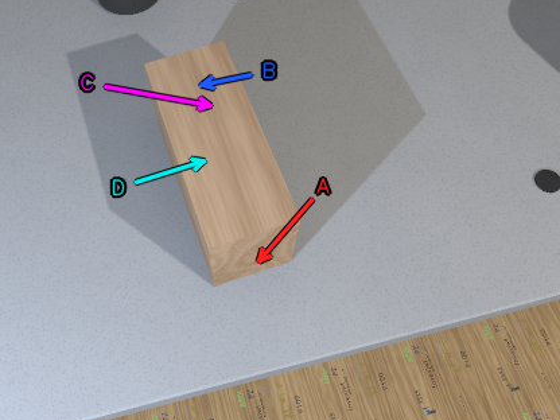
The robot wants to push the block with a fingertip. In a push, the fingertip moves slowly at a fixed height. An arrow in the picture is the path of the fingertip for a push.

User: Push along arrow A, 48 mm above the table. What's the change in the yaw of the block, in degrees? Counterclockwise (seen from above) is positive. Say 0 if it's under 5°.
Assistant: -22
